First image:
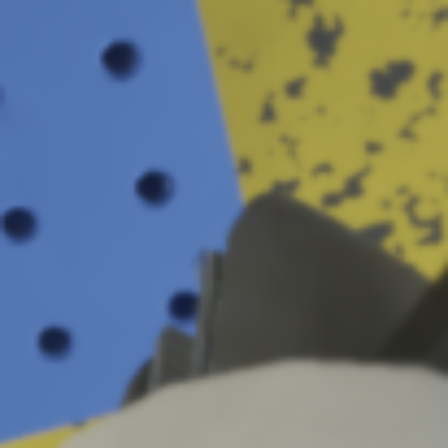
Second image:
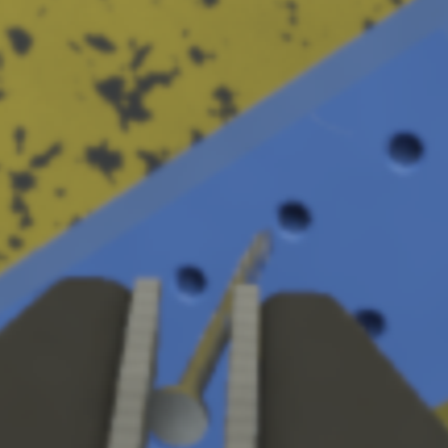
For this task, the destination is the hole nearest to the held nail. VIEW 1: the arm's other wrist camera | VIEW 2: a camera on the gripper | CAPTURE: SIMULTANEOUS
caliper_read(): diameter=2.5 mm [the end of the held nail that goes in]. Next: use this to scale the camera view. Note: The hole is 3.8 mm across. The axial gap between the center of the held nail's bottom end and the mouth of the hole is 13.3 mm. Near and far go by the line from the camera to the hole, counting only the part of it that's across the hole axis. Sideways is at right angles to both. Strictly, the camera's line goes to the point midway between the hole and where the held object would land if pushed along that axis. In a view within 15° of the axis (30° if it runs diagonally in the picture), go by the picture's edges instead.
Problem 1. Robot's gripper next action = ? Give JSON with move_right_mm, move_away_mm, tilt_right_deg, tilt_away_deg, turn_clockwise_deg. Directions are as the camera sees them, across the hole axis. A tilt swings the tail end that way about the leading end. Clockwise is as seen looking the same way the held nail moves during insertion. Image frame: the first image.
{"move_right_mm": -2.7, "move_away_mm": -2.8, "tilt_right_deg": 4, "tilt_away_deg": 4, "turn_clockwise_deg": 0}
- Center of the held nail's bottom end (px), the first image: (203, 249)
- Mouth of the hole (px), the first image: (152, 188)
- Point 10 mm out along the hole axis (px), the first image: (165, 223)
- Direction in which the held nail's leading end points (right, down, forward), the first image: [-0.08, -0.38, 0.92]
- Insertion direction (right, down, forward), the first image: [-0.16, -0.41, 0.90]
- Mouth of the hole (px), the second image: (292, 220)
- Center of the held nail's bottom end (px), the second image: (270, 228)
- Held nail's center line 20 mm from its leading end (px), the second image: (224, 319)
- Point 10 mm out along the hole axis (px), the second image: (274, 251)
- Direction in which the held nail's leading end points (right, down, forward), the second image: [0.27, -0.45, 0.85]
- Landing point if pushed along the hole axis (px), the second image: (295, 187)
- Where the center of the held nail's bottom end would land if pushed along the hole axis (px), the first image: (184, 201)
